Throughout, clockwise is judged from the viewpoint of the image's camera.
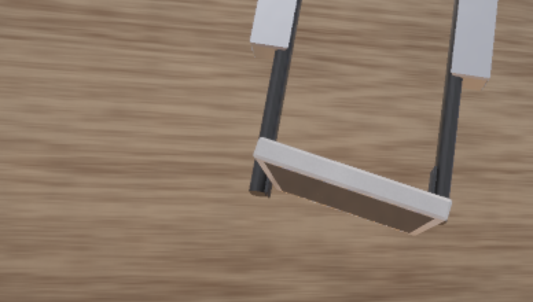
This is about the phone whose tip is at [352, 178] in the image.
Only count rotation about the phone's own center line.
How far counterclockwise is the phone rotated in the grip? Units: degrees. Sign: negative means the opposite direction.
-9
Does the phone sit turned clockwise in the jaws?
Yes
